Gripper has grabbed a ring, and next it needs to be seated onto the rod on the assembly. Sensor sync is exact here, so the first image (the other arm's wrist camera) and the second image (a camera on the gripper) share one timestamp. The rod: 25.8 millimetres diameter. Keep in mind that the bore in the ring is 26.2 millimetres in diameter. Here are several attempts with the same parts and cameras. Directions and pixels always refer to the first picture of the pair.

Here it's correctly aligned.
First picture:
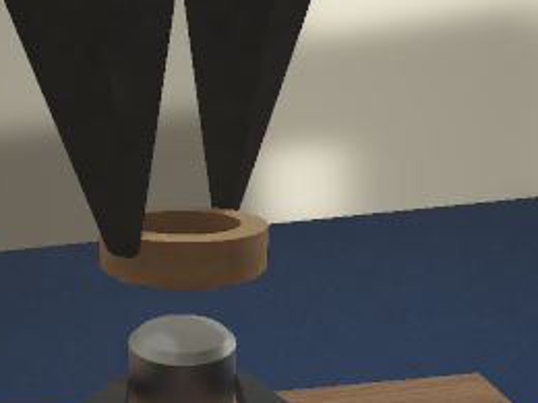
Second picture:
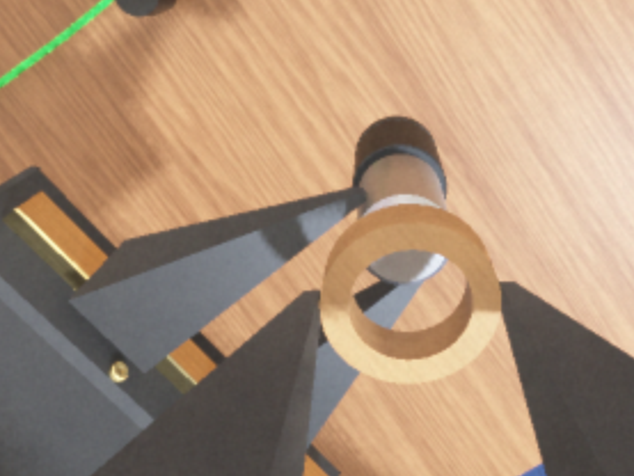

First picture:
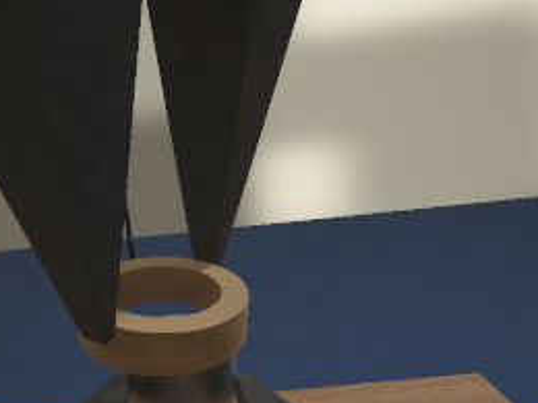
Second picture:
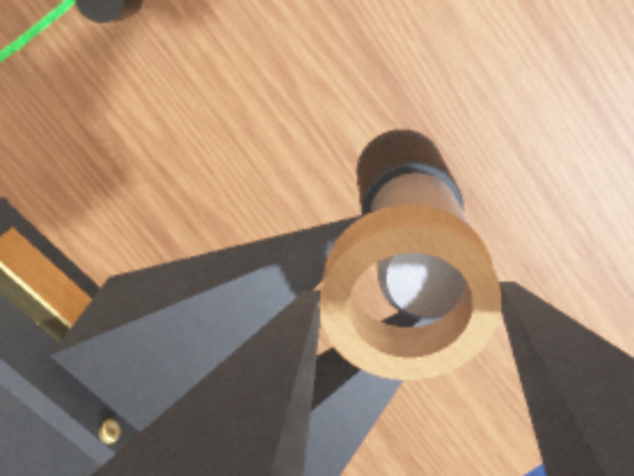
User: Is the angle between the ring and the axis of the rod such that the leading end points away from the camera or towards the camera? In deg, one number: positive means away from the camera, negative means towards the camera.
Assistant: +6
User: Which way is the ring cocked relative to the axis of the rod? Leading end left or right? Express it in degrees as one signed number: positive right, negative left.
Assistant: -1
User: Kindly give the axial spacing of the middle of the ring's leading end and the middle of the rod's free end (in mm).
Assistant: 3

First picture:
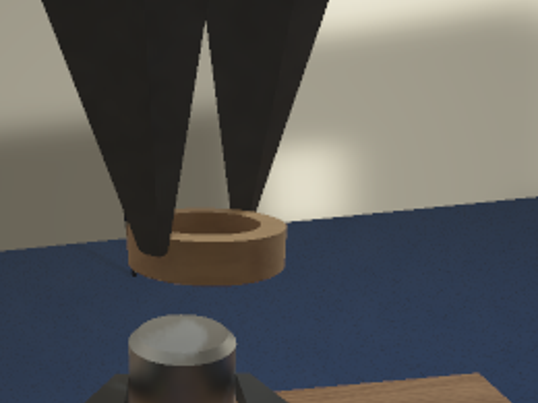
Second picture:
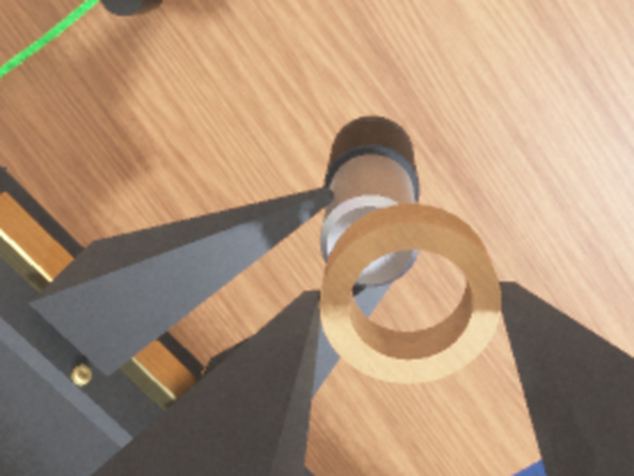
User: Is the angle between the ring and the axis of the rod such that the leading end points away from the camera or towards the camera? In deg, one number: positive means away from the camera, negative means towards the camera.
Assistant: 0
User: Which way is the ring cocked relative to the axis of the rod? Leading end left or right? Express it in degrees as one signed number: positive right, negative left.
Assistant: 0
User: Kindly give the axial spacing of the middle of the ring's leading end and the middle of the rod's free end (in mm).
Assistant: 16
